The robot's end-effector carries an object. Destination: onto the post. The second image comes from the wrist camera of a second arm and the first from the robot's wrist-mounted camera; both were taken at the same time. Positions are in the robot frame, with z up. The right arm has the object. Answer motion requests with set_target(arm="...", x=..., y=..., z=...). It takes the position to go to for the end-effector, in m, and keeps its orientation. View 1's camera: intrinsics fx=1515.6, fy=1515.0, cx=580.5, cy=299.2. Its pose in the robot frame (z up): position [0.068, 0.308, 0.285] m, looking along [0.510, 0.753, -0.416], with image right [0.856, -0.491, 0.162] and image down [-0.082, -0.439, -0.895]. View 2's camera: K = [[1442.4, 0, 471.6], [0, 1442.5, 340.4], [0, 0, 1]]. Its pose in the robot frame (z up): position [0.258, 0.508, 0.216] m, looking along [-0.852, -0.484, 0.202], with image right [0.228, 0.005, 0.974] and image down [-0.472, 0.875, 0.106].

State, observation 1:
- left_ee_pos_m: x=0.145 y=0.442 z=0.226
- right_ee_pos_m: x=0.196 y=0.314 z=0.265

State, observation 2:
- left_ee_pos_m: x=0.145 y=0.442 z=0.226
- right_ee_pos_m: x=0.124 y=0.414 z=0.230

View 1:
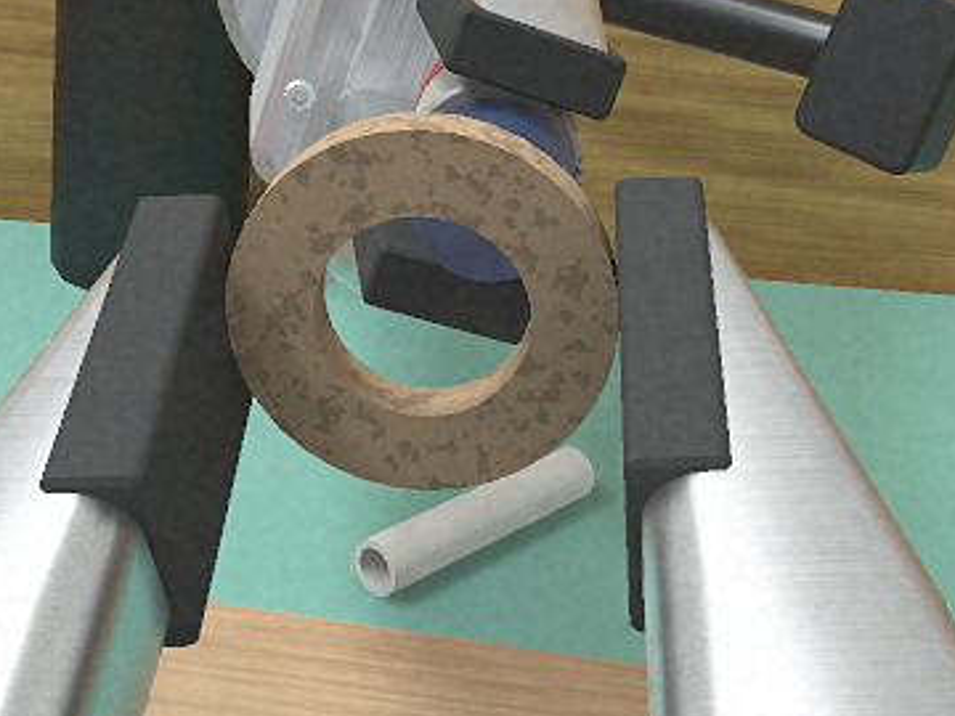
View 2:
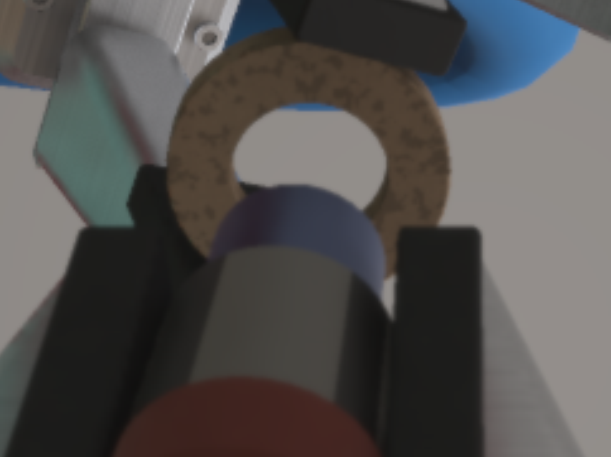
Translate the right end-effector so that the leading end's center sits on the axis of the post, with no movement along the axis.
set_target(arm="right", x=0.128, y=0.412, z=0.231)
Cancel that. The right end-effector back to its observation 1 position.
set_target(arm="right", x=0.196, y=0.314, z=0.265)
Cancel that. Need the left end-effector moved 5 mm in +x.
set_target(arm="left", x=0.150, y=0.442, z=0.226)
